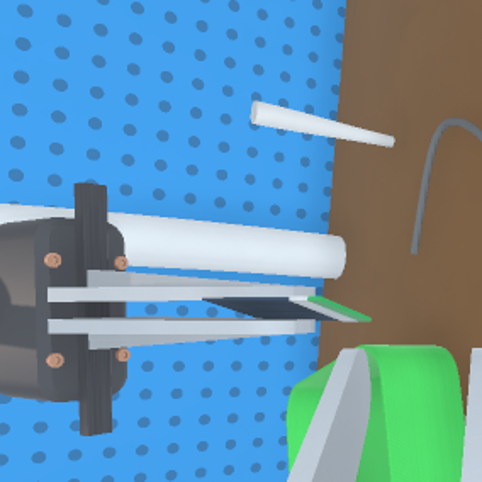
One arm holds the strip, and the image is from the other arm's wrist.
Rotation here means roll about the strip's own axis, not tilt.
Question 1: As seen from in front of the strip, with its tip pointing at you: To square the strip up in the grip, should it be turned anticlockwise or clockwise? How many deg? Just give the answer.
anticlockwise, 16°
